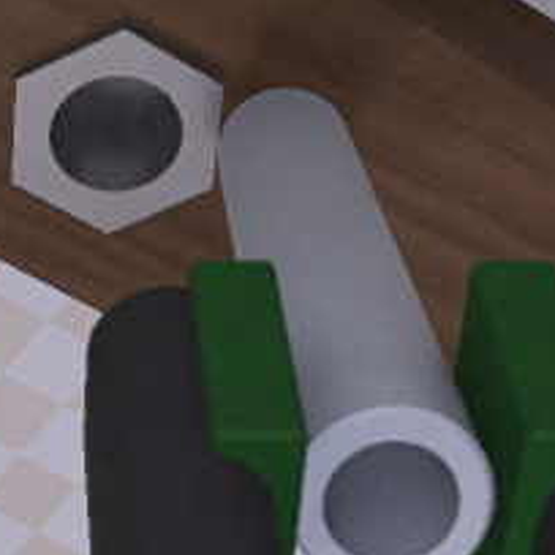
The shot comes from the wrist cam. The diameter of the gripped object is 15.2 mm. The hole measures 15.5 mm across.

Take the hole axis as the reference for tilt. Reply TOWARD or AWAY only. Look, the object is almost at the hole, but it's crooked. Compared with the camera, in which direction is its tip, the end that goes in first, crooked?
AWAY
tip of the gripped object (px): (283, 153)
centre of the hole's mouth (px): (116, 135)
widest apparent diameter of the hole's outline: 134 px
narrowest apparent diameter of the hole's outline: 115 px
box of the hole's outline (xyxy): [49, 76, 183, 191]
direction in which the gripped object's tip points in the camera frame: [0.04, -0.39, 0.92]
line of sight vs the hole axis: 31°
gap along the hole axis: 5 mm
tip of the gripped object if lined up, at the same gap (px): (118, 155)
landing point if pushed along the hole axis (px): (279, 132)
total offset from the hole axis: 19 mm
